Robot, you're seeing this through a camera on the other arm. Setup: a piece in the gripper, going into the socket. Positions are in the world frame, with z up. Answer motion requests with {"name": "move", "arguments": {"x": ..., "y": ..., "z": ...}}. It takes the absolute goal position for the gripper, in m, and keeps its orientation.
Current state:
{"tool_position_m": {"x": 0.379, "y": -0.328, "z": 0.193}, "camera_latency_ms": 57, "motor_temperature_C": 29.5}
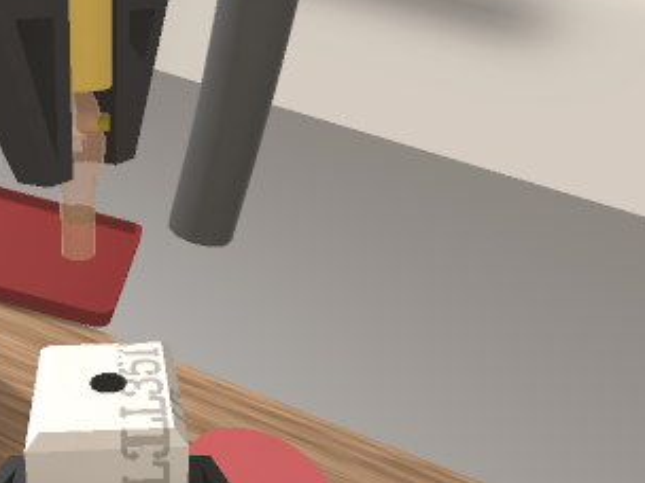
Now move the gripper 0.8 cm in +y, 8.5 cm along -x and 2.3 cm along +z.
{"name": "move", "arguments": {"x": 0.294, "y": -0.320, "z": 0.216}}
